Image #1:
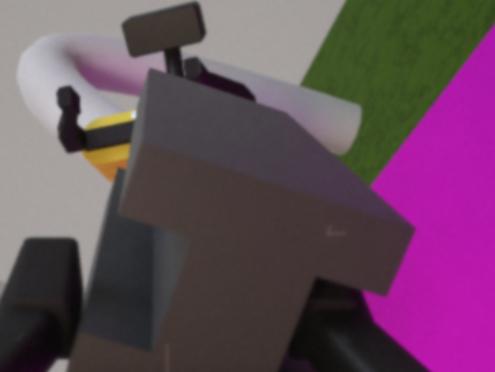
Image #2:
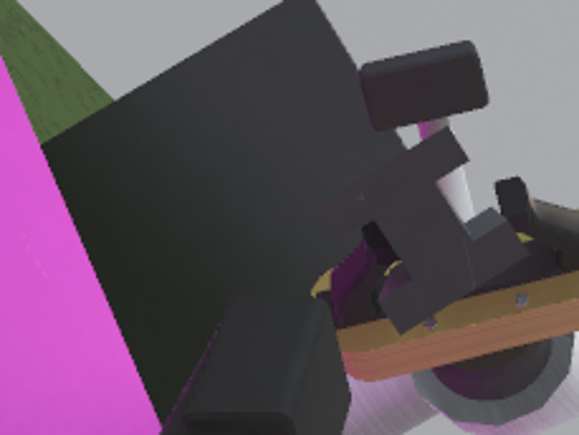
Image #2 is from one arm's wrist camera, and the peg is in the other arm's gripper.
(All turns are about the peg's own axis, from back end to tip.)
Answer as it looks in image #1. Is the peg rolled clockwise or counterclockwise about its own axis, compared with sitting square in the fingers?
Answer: clockwise
